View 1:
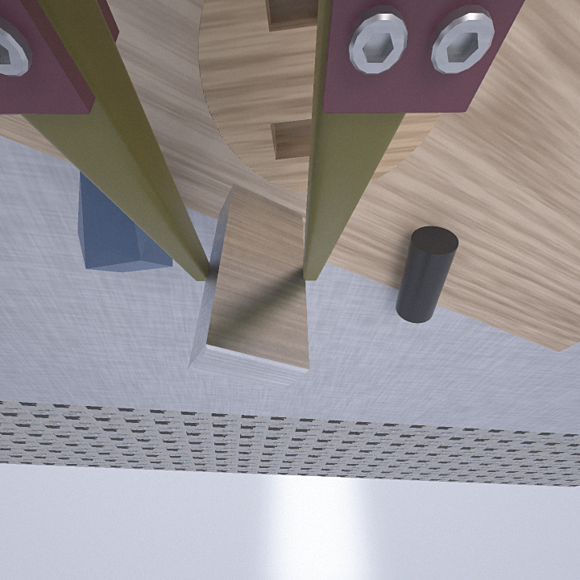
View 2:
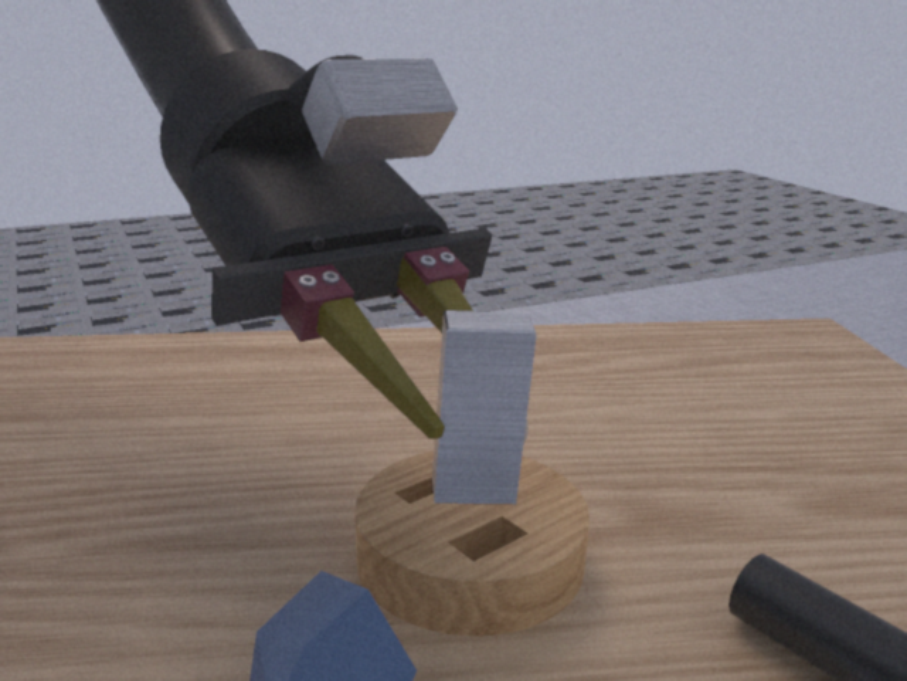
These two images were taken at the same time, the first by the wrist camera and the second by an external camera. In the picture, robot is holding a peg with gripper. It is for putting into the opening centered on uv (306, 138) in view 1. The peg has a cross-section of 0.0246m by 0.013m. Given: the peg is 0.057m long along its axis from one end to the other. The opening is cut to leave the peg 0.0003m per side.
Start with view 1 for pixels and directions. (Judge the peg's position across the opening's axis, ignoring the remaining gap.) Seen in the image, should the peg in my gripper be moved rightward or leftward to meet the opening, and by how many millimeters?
Rightward, 15.3 mm
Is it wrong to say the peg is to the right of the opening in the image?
Yes
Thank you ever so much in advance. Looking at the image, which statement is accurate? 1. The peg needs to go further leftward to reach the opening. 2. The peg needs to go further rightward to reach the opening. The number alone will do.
2
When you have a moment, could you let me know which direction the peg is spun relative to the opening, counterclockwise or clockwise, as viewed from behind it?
Clockwise
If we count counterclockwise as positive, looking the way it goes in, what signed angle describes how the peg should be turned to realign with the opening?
35.5°
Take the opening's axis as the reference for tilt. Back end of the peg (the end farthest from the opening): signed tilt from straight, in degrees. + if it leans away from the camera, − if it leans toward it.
3.7°
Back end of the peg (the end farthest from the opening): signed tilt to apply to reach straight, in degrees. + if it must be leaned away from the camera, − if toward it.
-3.7°
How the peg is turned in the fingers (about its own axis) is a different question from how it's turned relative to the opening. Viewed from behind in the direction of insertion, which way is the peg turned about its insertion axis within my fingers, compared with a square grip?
Clockwise
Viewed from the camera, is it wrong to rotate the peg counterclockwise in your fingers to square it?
No
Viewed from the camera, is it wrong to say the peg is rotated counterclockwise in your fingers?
Yes
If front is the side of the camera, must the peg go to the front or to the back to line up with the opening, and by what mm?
To the front, 12.6 mm.
